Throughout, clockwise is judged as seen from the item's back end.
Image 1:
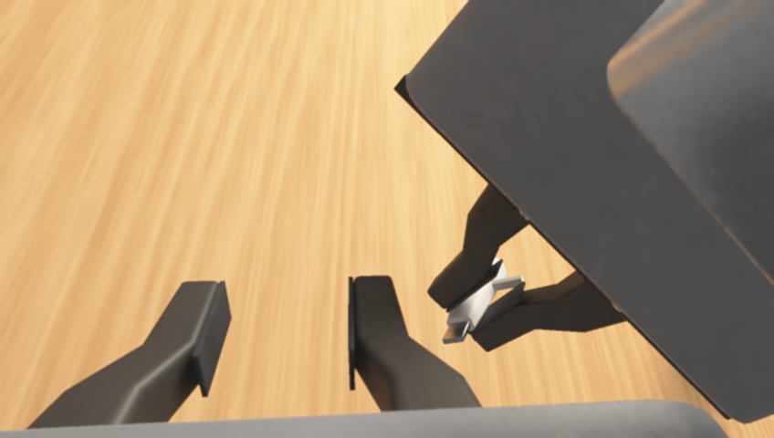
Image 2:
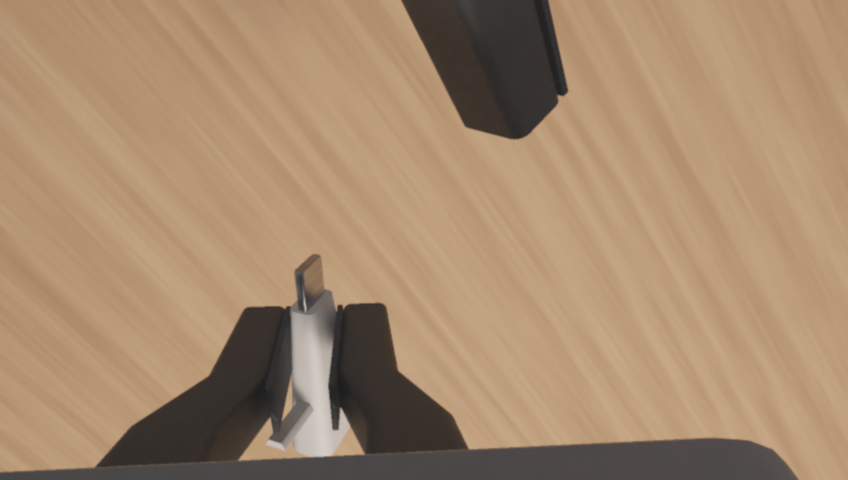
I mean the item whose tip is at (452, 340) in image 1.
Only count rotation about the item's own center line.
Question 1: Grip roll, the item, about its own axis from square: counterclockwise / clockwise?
Counterclockwise

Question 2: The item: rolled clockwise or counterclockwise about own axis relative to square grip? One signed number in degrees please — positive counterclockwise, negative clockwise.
24.2
